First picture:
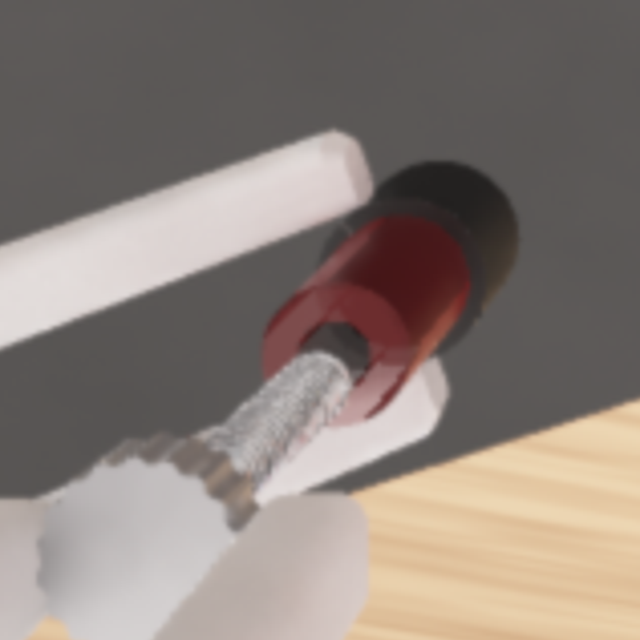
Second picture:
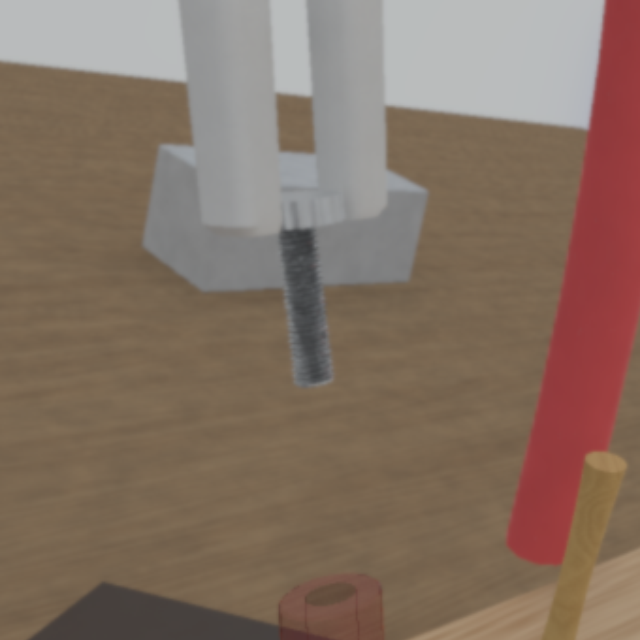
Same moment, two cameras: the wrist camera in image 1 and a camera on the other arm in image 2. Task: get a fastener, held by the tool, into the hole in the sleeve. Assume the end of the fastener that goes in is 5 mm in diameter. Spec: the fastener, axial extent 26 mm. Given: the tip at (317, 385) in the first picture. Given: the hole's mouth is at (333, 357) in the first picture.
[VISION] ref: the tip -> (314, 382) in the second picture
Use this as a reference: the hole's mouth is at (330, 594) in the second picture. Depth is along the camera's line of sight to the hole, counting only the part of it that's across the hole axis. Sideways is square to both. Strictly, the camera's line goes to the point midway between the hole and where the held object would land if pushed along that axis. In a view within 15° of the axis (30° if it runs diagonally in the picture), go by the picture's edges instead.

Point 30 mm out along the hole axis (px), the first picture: (172, 539)
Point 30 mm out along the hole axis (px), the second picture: (317, 369)
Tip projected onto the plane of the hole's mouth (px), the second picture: (325, 557)
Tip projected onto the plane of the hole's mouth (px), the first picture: (432, 254)
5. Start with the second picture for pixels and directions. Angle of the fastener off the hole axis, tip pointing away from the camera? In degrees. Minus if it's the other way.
1
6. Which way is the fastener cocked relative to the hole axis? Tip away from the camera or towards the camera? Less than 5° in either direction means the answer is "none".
none
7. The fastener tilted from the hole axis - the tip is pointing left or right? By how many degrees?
3° right
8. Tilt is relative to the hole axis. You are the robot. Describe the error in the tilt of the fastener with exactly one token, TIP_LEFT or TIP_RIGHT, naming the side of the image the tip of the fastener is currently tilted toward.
TIP_RIGHT
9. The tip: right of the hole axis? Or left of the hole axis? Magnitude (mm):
0.4 mm left
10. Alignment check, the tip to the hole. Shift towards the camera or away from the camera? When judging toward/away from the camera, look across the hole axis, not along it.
Towards
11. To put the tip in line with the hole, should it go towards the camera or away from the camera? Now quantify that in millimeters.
11.6 mm towards
